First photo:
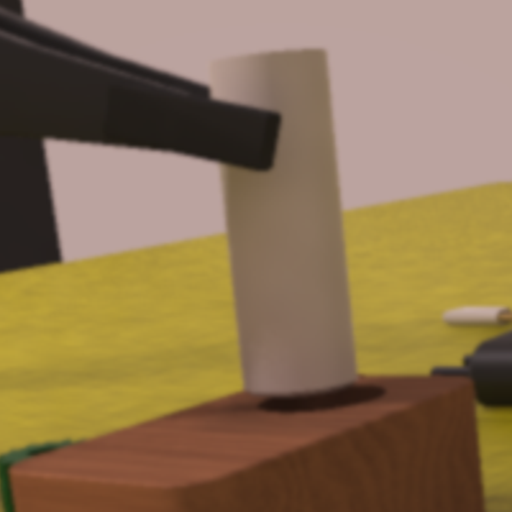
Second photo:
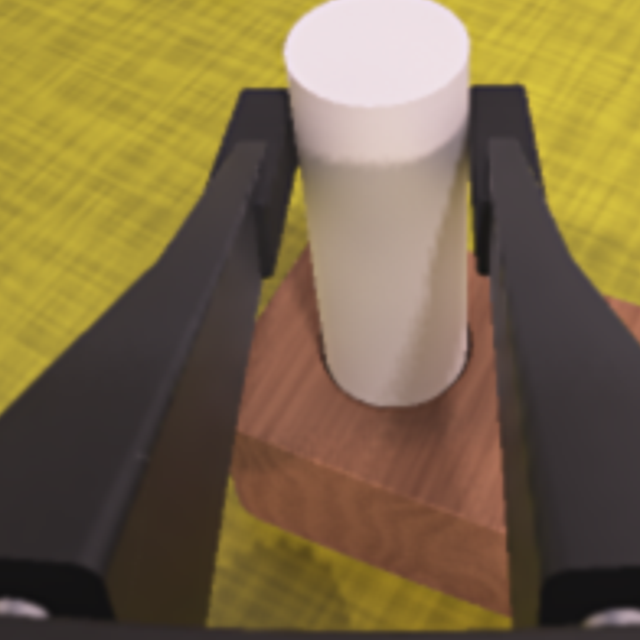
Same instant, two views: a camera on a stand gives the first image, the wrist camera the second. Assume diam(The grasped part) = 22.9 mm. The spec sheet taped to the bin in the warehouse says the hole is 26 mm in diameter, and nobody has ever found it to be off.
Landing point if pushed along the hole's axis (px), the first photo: (302, 399)
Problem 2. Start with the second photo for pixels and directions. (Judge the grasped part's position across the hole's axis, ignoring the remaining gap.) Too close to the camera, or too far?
Too close.
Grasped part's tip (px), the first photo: (301, 387)
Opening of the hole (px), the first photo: (321, 398)
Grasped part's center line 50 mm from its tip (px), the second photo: (381, 129)
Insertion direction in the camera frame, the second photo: [-0.02, 0.73, 0.68]
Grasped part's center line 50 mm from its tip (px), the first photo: (274, 132)
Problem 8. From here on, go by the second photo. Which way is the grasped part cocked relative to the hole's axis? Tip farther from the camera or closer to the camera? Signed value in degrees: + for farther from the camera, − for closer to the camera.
-1
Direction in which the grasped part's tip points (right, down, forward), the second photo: [0.01, 0.74, 0.67]
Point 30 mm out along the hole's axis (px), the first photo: (303, 247)
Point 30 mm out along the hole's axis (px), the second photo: (394, 222)
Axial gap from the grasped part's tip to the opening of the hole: 2 mm
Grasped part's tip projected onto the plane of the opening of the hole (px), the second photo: (396, 360)
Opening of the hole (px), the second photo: (395, 341)
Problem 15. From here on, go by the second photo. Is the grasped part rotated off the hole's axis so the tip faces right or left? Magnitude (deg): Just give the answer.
Right, 2°
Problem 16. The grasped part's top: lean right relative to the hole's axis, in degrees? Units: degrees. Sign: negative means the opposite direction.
-2
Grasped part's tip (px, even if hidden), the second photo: (396, 352)
